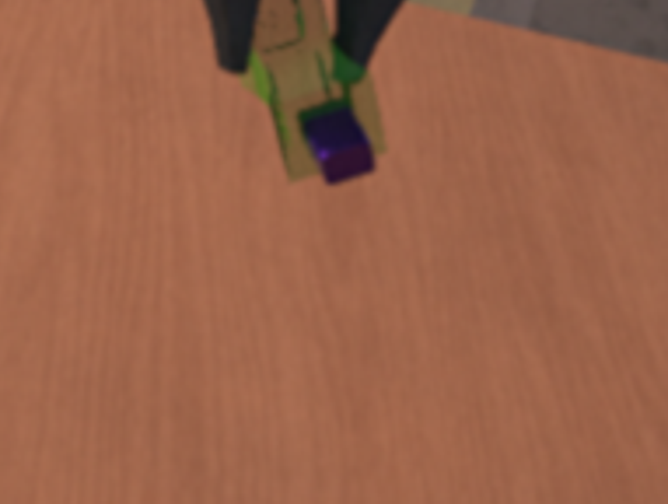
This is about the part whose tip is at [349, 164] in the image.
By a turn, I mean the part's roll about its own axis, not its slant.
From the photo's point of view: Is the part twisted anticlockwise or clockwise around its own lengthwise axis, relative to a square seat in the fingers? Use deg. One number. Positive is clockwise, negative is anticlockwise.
-27
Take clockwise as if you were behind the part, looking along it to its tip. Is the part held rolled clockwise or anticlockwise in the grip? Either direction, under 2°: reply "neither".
clockwise
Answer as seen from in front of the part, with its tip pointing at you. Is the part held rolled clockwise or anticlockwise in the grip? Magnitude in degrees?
anticlockwise, 27°
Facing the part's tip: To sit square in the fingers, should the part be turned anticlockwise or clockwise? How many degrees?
clockwise, 27°
